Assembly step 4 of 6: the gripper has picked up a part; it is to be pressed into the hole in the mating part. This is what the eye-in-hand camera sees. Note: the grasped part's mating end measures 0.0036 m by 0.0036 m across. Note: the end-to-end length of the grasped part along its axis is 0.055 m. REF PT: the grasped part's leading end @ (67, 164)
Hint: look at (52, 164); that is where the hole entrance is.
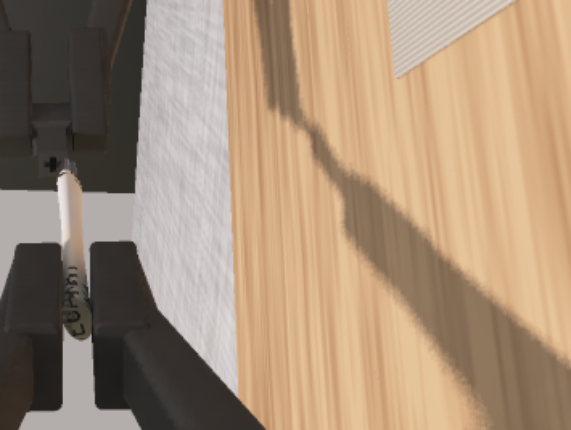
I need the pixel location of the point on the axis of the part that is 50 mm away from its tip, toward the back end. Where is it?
(76, 302)
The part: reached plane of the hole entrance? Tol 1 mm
Yes
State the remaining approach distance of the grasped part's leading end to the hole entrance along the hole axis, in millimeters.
0 mm
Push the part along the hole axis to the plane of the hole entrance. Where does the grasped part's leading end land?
(67, 163)
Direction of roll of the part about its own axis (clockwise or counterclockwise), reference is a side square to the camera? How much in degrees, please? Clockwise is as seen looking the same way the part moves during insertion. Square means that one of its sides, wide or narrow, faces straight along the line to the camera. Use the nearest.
Can't tell exactly from this view: somewhere between 4° counterclockwise and 33° counterclockwise. I'd look again from closer, or from another side.
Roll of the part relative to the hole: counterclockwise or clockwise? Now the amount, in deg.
Can't tell exactly from this view: probably between 4° clockwise and 25° counterclockwise. I'd look again from closer, or from another side.
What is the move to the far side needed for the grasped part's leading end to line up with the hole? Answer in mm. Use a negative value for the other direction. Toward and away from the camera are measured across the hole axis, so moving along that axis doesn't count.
0
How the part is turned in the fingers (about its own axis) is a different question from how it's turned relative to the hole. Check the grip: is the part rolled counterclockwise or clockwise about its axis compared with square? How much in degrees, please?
Unclear from this view: somewhere between 10° clockwise and 19° counterclockwise. I'd look again from closer, or from another side.
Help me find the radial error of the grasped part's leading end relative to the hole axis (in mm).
4 mm
